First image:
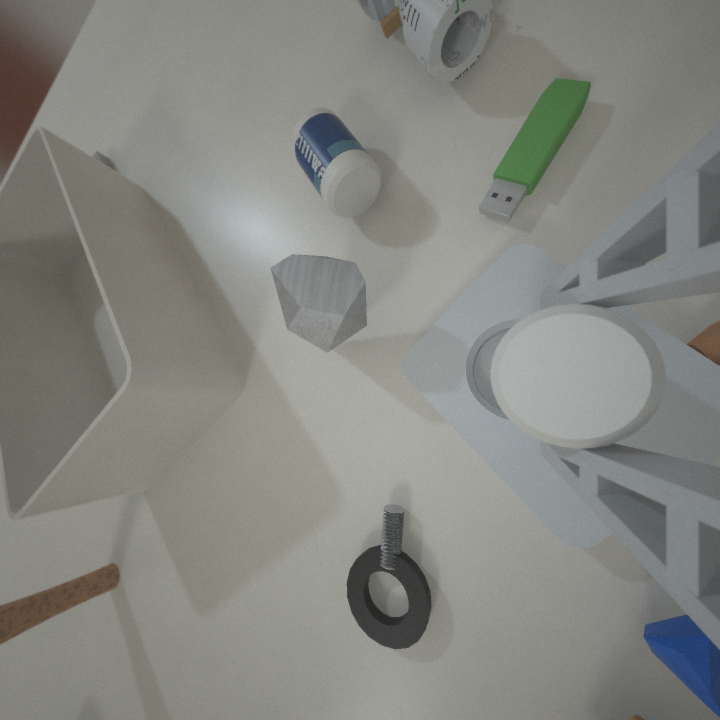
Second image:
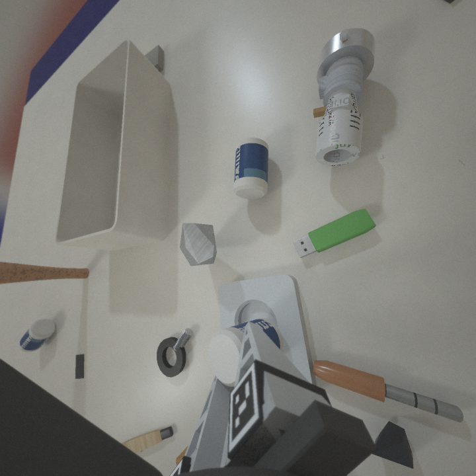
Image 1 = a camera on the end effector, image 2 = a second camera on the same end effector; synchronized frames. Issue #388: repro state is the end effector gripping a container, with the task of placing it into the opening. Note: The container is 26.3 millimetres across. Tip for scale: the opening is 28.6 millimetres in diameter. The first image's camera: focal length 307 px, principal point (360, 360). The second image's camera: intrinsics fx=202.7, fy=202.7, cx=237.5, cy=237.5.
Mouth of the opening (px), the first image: (520, 369)
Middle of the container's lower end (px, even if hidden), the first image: (568, 370)
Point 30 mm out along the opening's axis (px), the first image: (526, 354)
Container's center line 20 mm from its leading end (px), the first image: (567, 372)
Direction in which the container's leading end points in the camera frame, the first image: [0.57, 0.00, 0.82]
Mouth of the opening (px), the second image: (254, 323)
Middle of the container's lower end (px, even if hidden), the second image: (266, 338)
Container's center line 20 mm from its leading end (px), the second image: (248, 346)
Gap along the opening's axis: 2.5 mm
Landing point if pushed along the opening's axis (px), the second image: (267, 337)
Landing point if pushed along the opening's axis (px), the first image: (566, 371)
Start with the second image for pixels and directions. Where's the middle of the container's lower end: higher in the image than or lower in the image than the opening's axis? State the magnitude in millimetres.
Lower, 7.9 mm
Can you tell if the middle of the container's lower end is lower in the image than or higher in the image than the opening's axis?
Lower
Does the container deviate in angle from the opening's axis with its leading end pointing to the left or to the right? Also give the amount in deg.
Right, 12°
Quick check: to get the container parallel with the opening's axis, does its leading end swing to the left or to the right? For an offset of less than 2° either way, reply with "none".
Left
